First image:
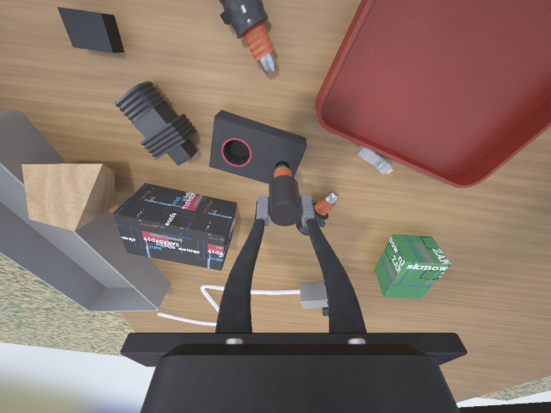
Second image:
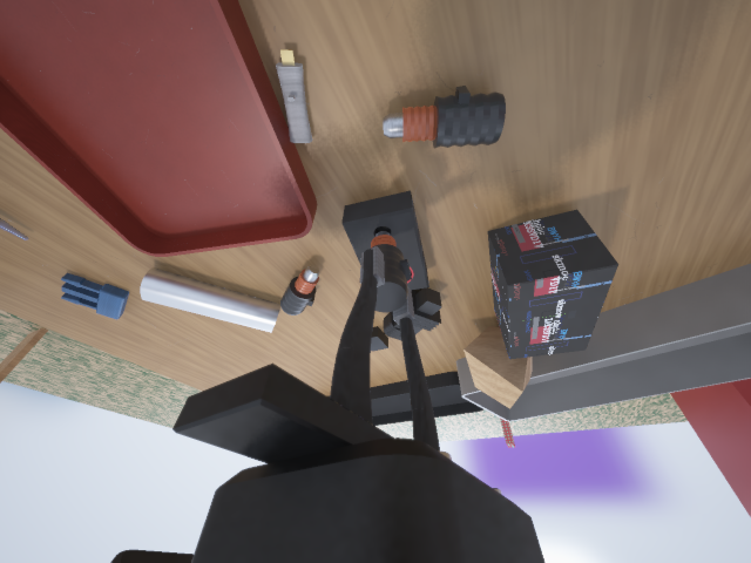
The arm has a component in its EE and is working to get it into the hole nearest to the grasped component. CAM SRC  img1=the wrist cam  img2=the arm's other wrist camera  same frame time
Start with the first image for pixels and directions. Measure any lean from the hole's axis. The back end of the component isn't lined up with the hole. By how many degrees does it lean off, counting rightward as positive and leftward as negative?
+6°
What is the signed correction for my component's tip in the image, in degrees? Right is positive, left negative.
6°
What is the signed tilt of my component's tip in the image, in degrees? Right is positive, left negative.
-6°
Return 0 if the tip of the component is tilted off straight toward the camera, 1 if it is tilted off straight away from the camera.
0
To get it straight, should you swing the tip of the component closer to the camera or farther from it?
farther
